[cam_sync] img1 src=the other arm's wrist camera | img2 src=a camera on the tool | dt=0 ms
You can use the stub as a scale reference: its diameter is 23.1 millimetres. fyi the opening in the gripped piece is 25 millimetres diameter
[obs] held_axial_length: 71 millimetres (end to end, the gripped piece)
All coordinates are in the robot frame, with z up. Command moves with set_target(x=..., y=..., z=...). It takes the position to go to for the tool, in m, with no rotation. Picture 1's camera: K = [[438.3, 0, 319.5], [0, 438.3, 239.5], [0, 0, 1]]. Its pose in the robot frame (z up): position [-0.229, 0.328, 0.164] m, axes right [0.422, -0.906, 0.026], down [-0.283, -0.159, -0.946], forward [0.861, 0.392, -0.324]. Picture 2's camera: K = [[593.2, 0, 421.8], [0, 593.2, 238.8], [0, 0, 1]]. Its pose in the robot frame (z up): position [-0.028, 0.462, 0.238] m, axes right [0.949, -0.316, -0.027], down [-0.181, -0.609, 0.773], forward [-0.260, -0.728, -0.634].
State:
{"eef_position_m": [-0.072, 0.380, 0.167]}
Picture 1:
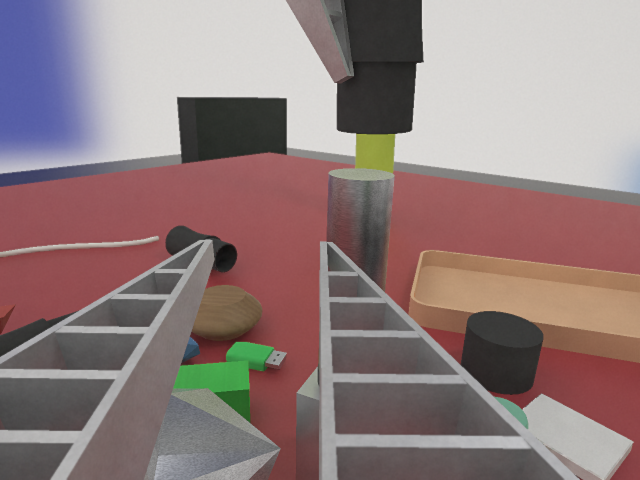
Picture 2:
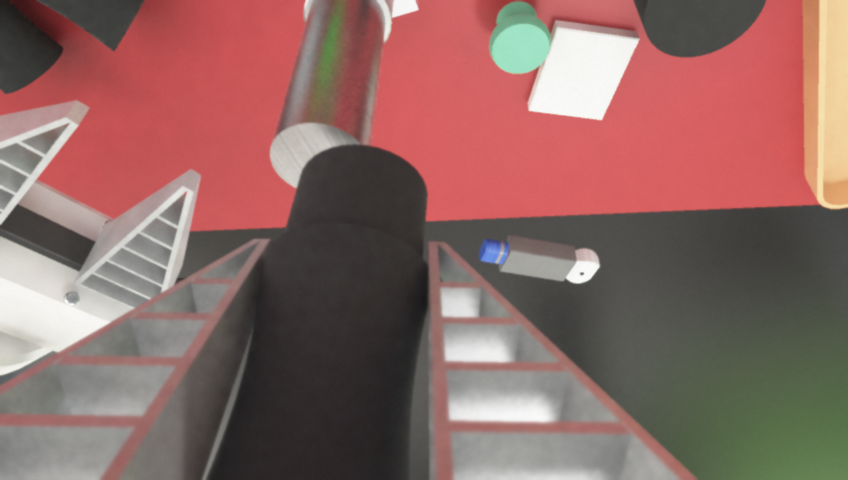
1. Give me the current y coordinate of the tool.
0.380 m
